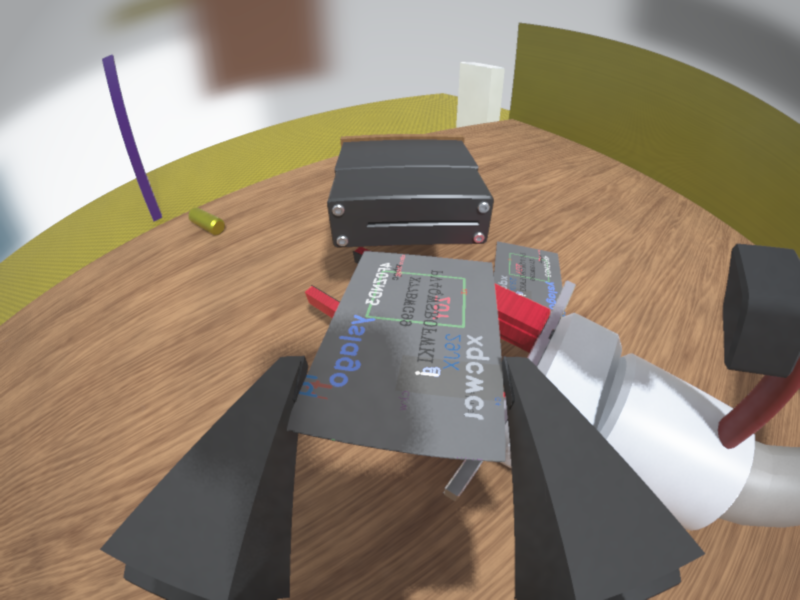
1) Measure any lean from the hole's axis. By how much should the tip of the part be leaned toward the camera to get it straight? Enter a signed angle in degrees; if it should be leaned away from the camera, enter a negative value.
8°
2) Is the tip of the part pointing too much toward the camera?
No
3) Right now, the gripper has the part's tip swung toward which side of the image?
Right
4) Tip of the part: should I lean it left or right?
Left.
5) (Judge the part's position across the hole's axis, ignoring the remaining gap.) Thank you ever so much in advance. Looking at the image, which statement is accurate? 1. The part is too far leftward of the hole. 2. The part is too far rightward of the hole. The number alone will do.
1
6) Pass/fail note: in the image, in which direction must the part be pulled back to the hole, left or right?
Right
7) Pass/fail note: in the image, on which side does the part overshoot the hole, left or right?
Left
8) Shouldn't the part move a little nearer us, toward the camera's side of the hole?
No
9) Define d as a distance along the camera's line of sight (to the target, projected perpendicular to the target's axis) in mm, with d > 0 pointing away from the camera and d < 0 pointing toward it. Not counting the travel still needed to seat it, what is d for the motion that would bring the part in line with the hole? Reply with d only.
1.6
